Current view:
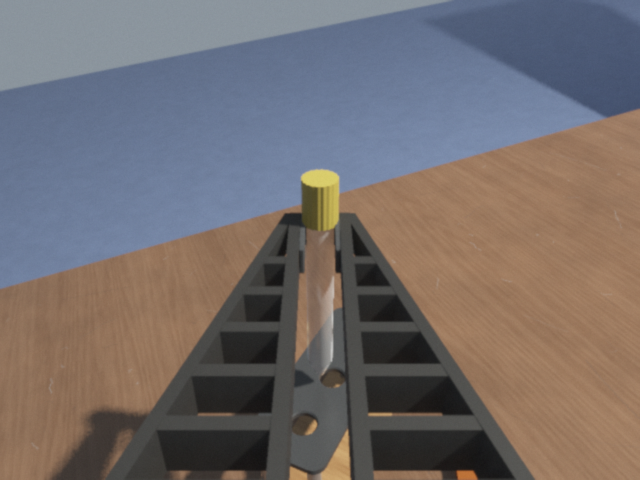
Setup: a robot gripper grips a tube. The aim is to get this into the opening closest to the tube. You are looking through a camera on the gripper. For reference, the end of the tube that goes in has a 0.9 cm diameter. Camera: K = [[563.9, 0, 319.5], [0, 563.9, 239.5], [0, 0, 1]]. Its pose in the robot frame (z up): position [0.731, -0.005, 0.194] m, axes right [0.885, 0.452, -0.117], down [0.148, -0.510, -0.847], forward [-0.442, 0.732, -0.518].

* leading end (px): [320, 373]
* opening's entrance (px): [332, 377]
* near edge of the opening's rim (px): [332, 386]
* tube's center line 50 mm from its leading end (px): [320, 265]
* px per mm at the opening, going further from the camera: 2.0
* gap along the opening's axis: 5 mm
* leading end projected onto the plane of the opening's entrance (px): [320, 382]
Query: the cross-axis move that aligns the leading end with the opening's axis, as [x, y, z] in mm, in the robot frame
[2.8, 4.2, -0.2]
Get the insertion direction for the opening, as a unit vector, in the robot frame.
[-0.08, 0.00, -1.00]
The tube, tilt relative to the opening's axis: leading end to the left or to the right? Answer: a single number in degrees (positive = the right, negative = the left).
-3
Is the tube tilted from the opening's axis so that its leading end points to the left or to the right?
left
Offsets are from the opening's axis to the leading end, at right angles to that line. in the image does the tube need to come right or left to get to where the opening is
right
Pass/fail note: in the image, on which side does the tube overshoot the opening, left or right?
Left
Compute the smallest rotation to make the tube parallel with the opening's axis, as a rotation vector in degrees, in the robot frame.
[1, -2, 0]
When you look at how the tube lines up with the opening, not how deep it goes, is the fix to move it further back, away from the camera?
Yes
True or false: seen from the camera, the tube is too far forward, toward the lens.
True
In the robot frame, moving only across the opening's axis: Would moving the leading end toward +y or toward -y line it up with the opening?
+y
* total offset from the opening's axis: 5 mm
